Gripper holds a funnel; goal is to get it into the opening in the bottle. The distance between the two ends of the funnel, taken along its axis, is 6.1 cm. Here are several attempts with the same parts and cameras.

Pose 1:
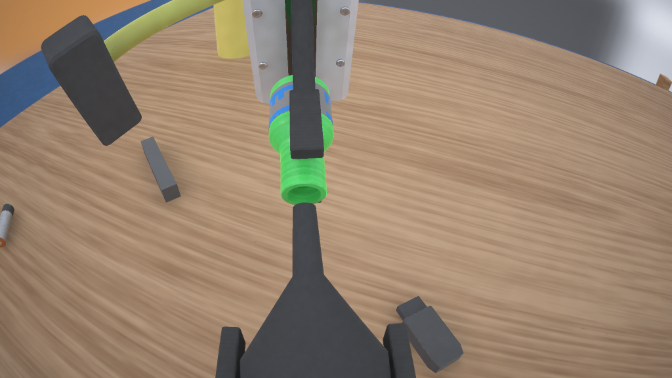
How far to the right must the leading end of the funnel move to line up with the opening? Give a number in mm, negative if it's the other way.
0.1
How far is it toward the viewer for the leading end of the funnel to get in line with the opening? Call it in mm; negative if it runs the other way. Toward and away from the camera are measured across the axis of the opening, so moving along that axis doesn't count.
-0.5
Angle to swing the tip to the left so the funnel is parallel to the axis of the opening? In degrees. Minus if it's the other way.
0
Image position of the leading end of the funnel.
[304, 207]
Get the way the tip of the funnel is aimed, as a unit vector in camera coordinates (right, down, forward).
[-0.09, -0.86, 0.50]

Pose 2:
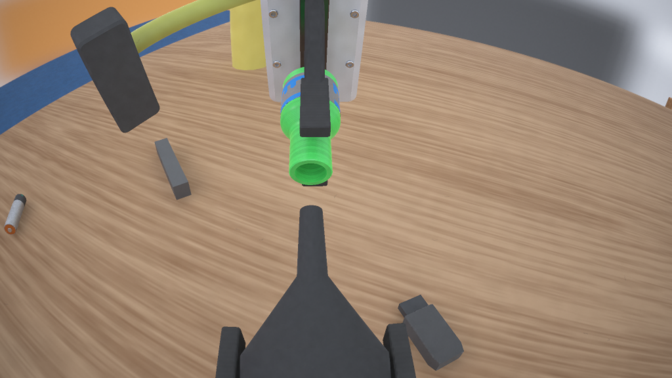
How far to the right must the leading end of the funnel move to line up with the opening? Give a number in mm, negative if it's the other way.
0.0
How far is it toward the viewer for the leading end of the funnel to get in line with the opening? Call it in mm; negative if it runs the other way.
0.0
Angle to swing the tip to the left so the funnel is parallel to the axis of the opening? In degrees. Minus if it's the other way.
0
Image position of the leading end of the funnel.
[311, 211]
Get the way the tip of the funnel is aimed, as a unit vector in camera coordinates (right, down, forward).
[-0.05, -0.83, 0.55]

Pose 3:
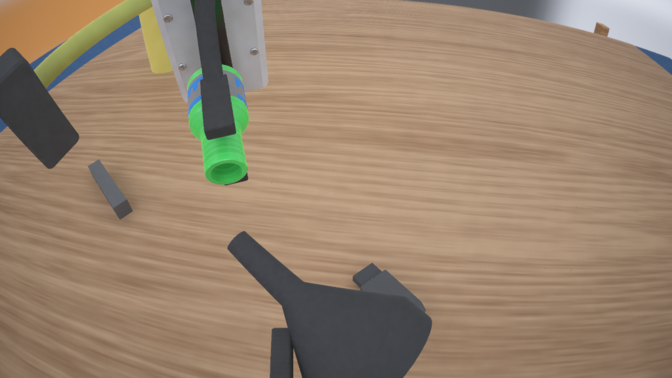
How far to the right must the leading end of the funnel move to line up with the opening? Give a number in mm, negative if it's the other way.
0.6
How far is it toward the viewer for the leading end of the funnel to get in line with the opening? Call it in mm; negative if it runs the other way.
-7.0
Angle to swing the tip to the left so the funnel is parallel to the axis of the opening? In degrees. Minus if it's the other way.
-33
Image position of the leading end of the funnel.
[236, 240]
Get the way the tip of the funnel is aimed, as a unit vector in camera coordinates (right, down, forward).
[-0.75, -0.64, 0.17]

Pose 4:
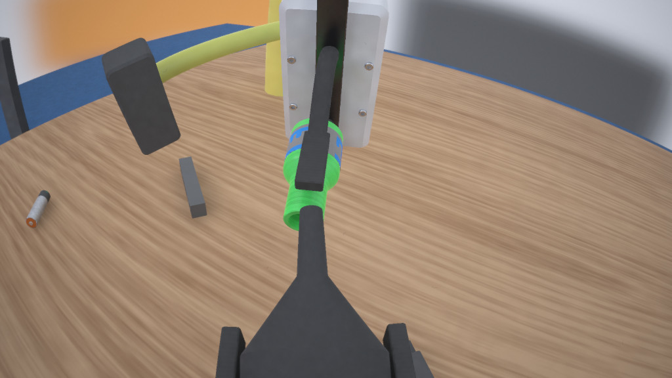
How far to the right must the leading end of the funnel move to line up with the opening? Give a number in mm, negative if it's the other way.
-2.4
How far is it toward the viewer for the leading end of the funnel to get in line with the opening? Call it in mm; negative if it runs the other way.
-19.2
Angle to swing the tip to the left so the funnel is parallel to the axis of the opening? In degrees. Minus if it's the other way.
-8
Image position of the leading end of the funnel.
[311, 211]
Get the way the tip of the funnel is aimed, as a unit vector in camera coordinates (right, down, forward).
[-0.05, -0.83, 0.55]

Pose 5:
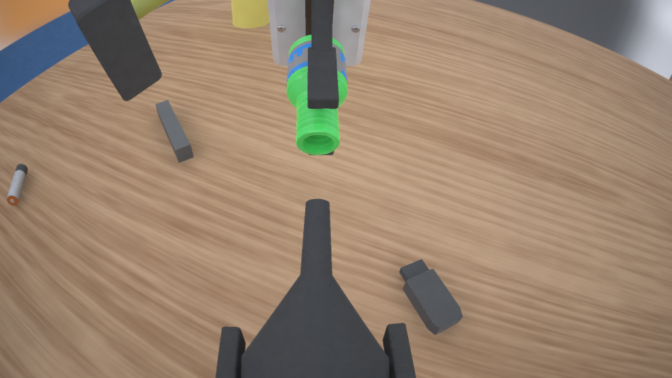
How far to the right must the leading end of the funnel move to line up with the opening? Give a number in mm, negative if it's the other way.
0.5
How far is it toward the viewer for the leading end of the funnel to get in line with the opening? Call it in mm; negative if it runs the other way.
-2.7
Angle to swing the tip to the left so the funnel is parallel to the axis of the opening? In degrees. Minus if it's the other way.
2
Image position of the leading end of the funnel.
[317, 203]
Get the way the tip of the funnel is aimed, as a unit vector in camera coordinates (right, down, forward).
[0.00, -0.90, 0.43]

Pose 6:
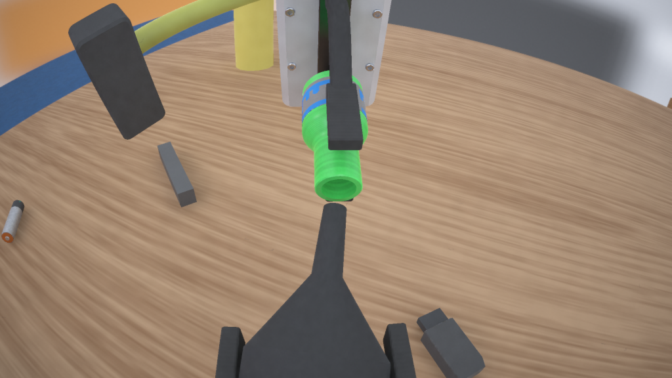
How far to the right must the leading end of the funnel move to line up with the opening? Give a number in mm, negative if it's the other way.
1.6
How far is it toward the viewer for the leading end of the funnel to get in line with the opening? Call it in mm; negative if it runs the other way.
4.4
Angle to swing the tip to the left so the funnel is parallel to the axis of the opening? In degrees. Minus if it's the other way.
9
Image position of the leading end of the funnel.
[335, 208]
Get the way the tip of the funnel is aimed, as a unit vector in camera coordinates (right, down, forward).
[0.11, -0.86, 0.50]

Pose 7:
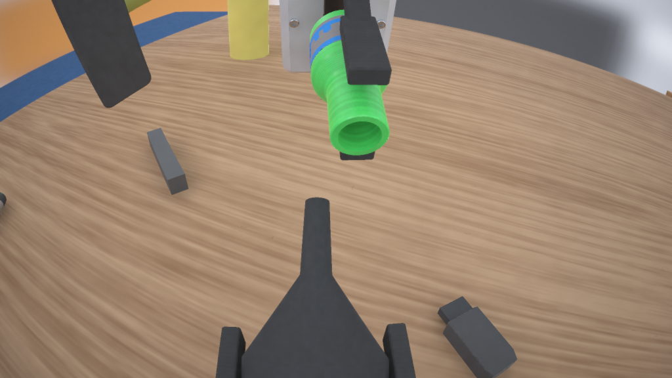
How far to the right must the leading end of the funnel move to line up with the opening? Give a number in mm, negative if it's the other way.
14.4
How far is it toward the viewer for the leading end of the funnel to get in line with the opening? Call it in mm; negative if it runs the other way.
27.7
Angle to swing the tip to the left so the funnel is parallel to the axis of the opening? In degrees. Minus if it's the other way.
5
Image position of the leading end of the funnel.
[317, 201]
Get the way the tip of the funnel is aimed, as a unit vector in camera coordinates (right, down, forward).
[0.00, -0.92, 0.39]

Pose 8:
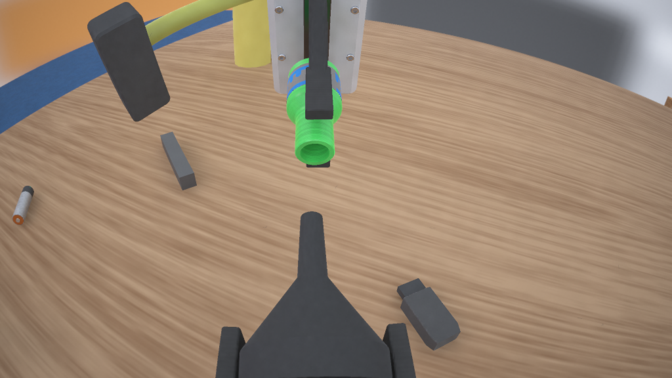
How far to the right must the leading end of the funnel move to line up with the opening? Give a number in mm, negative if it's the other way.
1.7
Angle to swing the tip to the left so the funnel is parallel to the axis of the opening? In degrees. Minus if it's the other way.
0
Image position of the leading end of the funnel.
[311, 218]
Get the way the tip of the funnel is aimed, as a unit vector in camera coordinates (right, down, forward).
[-0.05, -0.76, 0.64]
